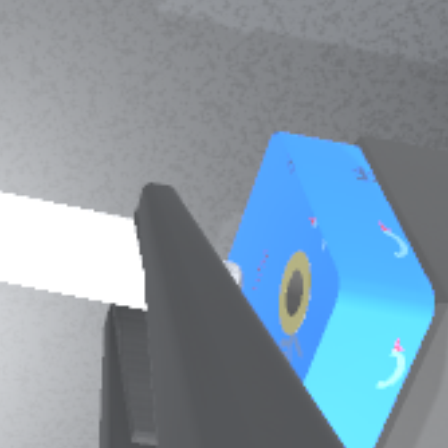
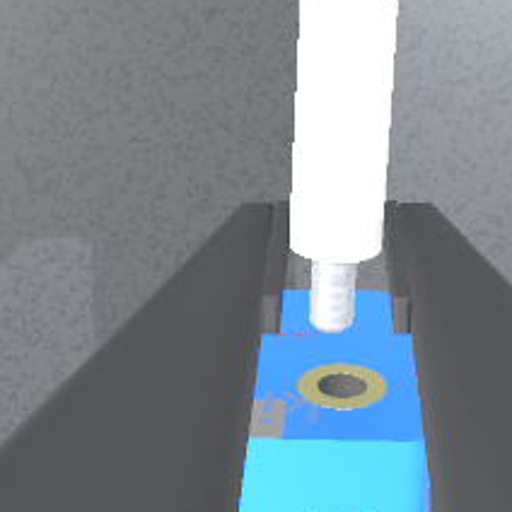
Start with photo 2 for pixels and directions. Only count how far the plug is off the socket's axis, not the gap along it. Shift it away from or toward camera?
Toward
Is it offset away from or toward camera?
Away
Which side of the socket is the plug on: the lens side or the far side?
the far side
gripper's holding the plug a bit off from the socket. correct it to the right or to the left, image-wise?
to the right
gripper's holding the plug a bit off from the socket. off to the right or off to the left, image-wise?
to the left
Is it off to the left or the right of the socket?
left
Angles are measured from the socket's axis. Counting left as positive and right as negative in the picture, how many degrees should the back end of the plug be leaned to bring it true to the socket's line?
2°
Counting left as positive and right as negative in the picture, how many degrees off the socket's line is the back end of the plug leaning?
-2°
